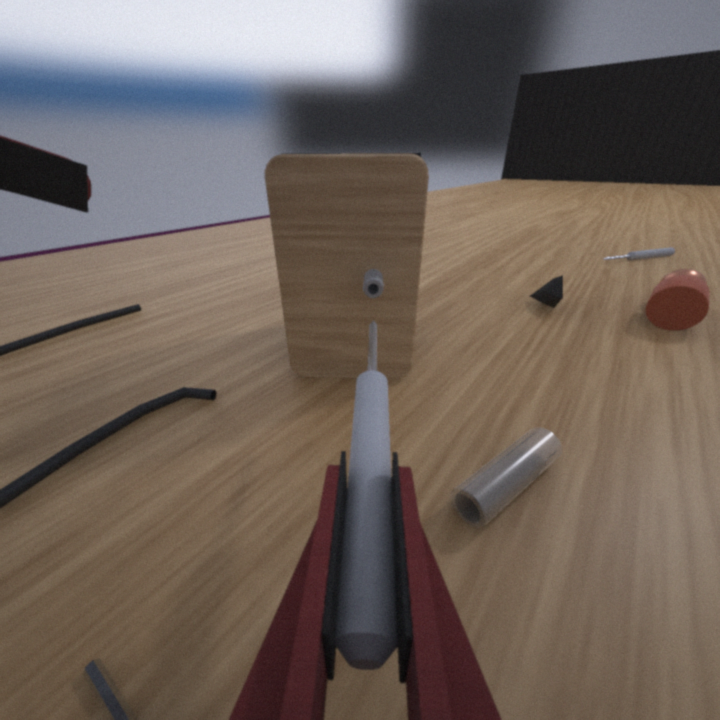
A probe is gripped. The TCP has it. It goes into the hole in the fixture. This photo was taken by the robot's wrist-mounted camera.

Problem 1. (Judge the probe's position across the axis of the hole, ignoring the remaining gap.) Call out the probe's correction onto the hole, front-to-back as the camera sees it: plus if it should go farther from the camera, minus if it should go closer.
-7.9 mm

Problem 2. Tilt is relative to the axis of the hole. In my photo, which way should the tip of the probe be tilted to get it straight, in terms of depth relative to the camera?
Away from the camera
